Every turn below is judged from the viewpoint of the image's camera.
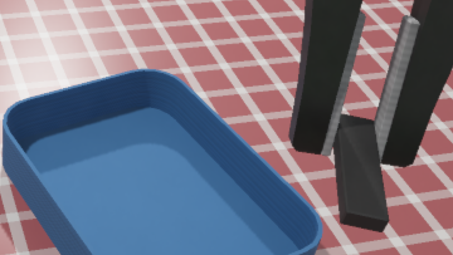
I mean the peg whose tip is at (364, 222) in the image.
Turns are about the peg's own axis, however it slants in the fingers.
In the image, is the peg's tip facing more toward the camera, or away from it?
toward

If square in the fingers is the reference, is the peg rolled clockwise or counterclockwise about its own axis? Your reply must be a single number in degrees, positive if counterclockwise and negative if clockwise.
-3
